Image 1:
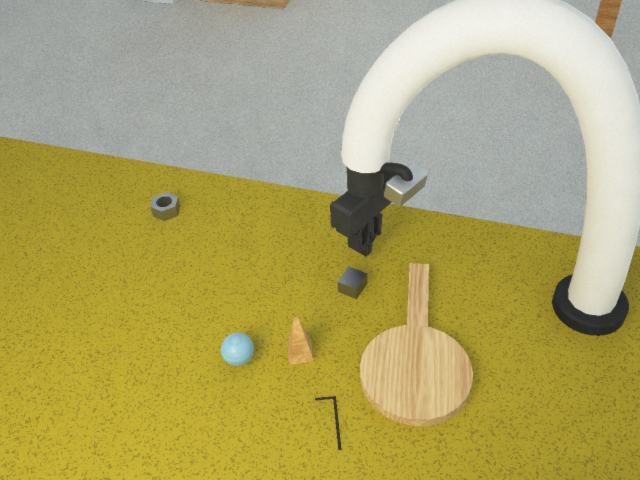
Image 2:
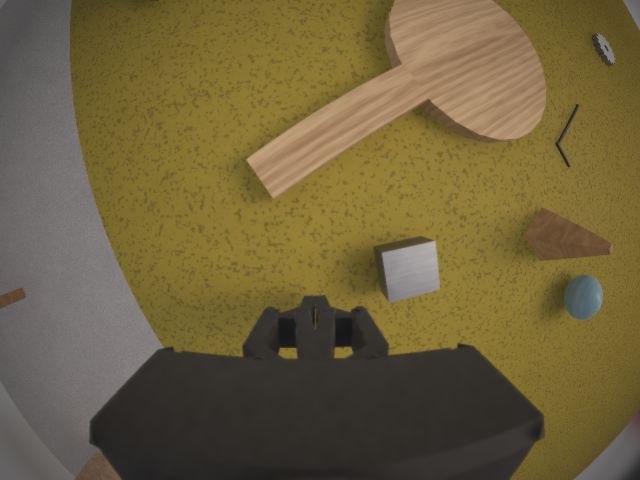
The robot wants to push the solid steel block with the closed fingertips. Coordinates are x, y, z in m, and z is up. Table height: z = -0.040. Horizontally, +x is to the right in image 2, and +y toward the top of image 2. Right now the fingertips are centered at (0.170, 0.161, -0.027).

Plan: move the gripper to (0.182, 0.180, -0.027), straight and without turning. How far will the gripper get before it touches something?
All the way

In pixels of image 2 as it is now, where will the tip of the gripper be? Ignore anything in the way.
(336, 276)

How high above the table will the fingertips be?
0.013 m
